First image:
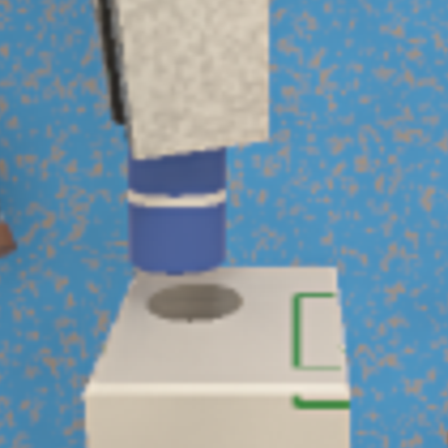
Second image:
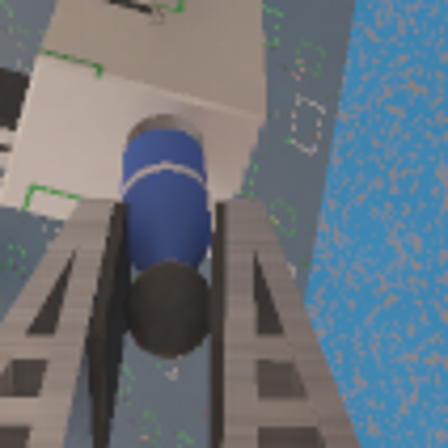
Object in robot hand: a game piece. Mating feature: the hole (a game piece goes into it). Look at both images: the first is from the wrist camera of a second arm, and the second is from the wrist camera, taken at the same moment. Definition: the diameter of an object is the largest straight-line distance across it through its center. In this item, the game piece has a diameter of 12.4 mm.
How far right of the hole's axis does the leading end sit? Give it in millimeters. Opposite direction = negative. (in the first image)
-2.1

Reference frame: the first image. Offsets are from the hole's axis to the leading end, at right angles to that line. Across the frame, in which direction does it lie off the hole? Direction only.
left

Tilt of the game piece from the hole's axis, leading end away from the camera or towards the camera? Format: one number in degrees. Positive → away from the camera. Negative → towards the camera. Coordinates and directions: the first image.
-6
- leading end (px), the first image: [177, 262]
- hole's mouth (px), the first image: [195, 301]
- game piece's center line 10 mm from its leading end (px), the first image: [177, 186]
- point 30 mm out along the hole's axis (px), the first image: [188, 74]
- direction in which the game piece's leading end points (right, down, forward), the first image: [-0.01, 0.99, 0.17]
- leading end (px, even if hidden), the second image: [163, 159]
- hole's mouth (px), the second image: [165, 148]
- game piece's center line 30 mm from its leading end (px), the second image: [170, 320]
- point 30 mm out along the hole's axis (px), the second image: [149, 291]
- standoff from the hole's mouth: 5.6 mm
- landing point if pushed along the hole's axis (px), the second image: [165, 137]
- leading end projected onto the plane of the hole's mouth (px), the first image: [179, 303]

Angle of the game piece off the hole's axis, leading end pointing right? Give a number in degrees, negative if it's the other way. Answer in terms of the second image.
-6

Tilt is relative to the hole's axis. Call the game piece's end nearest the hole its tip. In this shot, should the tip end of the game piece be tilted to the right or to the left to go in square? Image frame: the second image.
It should be tilted to the right.
